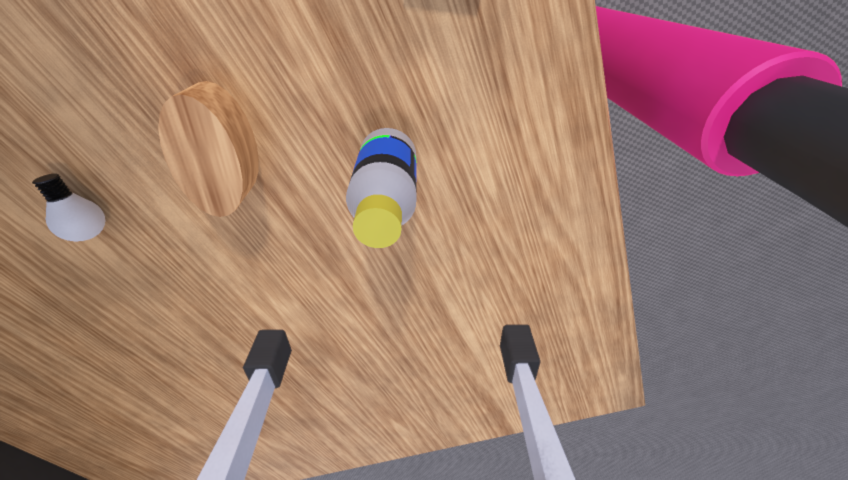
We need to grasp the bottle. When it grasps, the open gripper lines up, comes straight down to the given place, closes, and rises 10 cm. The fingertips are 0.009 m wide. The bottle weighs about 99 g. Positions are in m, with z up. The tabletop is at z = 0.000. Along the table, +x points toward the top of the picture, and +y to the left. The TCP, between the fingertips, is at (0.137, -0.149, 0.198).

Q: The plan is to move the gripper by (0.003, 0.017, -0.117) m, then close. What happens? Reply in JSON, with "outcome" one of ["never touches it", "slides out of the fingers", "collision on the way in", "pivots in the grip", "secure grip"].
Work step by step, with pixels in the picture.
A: Open fingertips: (313, 178) and (436, 176)
Their height above the table: 0.081 m
Way in: clear.
The fingers overlap it by 0.001 m from their tips.
They meet a corner or a slope.
That's too steep for friction to hold.
Answer: {"outcome": "slides out of the fingers"}
